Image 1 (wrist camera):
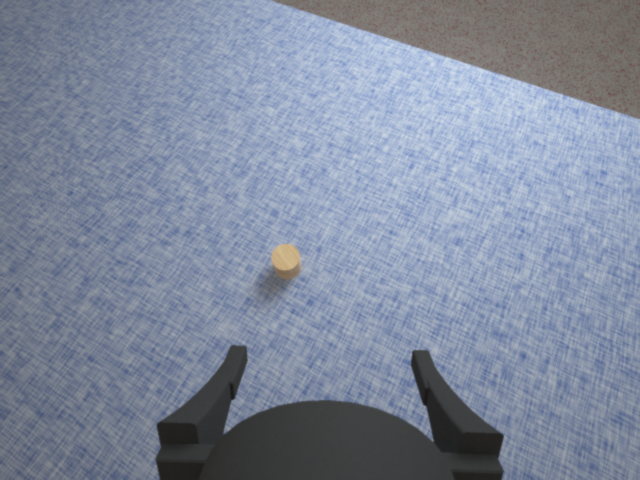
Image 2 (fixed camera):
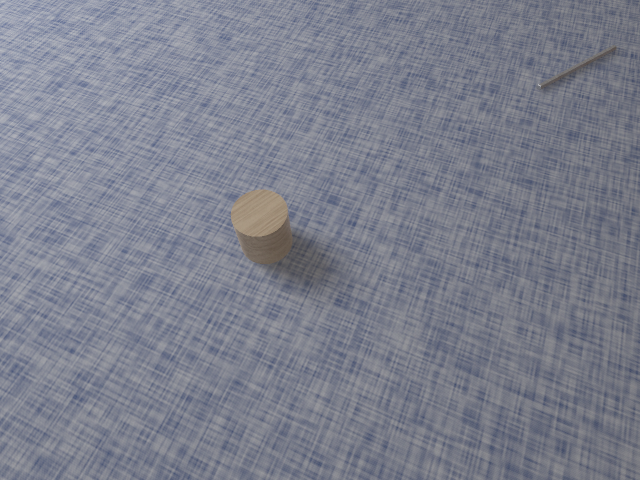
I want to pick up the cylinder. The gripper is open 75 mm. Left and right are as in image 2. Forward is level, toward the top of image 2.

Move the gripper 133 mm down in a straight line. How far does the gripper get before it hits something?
About 127 mm
